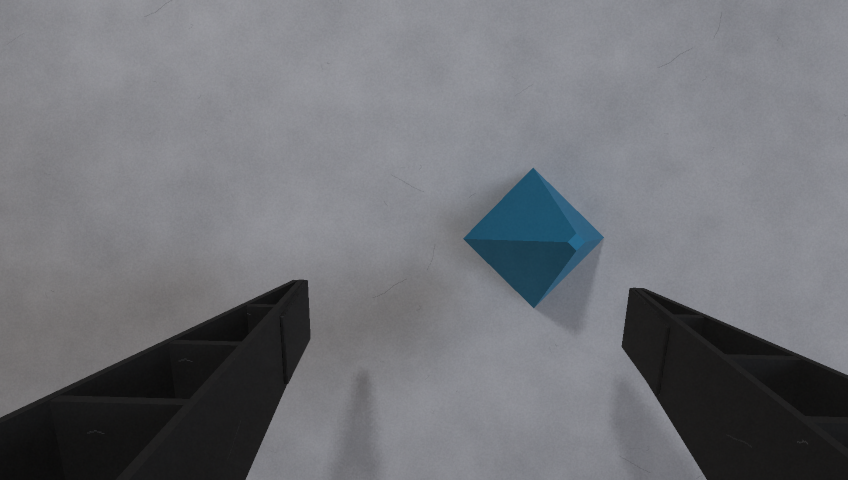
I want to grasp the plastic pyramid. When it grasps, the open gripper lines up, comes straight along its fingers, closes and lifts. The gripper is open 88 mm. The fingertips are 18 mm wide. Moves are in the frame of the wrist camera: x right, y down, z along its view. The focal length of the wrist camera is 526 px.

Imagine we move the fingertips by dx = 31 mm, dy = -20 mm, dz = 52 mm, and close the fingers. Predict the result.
It's held firmly, and lifts cleanly.

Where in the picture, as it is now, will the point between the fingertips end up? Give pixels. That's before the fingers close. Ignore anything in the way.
(538, 241)

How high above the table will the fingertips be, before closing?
19 mm

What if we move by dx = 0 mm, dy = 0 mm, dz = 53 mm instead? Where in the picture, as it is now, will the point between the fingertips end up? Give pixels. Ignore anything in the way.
(455, 294)

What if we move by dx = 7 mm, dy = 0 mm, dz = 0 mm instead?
(491, 313)
